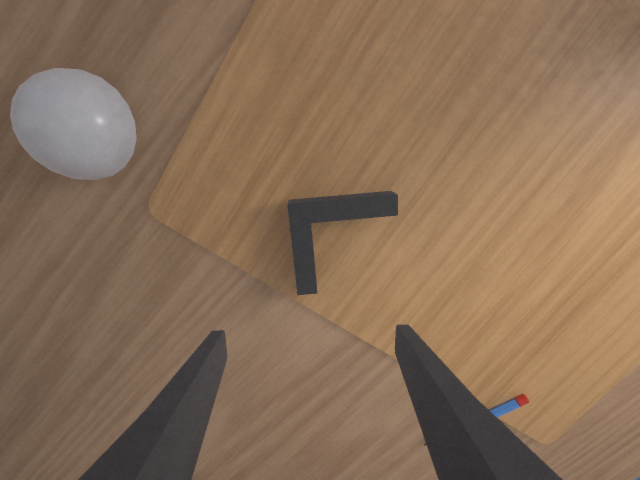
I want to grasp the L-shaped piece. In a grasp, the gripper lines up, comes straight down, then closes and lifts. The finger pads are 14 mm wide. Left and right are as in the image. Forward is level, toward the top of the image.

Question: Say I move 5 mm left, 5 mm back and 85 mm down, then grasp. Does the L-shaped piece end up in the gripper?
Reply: Yes.

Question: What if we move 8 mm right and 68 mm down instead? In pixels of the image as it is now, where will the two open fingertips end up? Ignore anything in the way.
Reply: (264, 280) and (380, 277)

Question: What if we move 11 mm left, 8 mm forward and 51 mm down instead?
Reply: (227, 280) and (355, 277)

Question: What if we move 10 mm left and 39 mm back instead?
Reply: (211, 414) and (369, 408)
